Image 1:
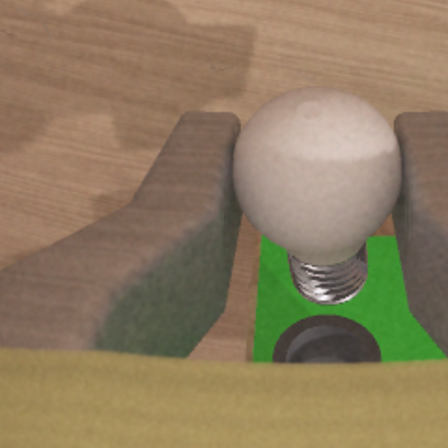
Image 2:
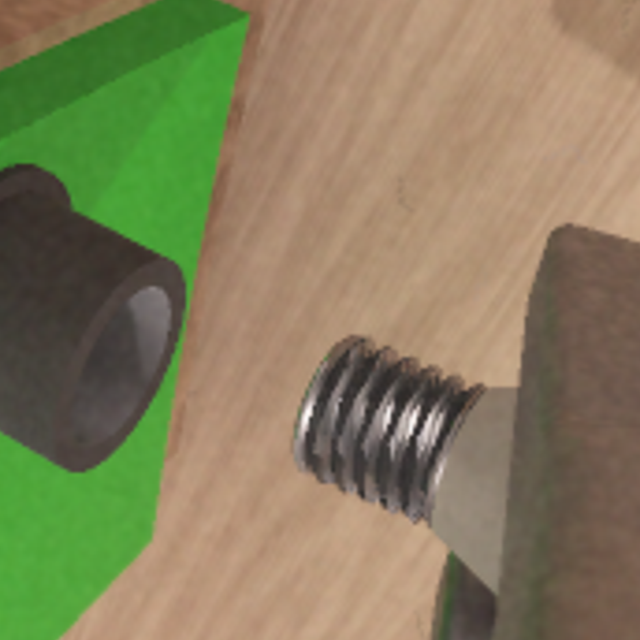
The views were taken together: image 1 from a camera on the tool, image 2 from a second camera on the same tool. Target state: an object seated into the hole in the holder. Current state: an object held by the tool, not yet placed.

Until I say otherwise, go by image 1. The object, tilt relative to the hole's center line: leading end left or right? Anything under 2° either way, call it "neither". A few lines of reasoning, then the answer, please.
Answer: Leading end at (329,275)
30 mm back along its center line: (317,169)
If it were straight, that would be at (336,164)
The difference has a component of 18.9 px left
At about 6.66 px/mm, that's 18.9 / 6.66 = 2.8 mm
Its back end leans asin(2.8 / 30) = 5° that way, so its leading end points right
=> Right
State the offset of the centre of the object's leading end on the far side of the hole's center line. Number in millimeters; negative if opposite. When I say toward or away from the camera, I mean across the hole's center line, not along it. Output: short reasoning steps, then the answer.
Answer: Image 1: leading end at (329,275), hole at (327,358)
Image 2: leading end at (328,402), hole at (122,367)
Let g be the gap along the axis, d the offset away from image 1's camera, and s the offset to the right in image 1
s ≈ -0.5 mm
In image 1 it looks 15.5 mm out along the axis: 0.46 g + 0.89 d = 15.5
In image 2 it looks 17.9 mm out along the axis: 0.92 g + 0.31 d + 0.24 s = 17.9
Solving: g = 16.6 mm, d = 8.8 mm
=> 8.8
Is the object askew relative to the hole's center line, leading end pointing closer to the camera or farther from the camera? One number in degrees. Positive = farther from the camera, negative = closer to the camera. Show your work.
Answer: If it were straight, the object would be seen about 34° from end-on
It's seen about 33° from end-on
Its back end leans 34 - 33 = 1° closer to the camera, so its leading end points farther from the camera
=> 1
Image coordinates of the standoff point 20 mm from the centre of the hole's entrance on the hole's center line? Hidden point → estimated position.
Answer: (330,306)
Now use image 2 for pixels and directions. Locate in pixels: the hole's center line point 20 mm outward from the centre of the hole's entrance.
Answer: (314,468)
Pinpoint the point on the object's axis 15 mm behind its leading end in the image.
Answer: (477,465)
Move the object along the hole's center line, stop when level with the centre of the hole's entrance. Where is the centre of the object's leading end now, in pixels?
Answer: (175,324)
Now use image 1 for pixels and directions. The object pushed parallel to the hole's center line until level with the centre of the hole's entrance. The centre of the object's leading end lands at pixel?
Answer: (327,320)
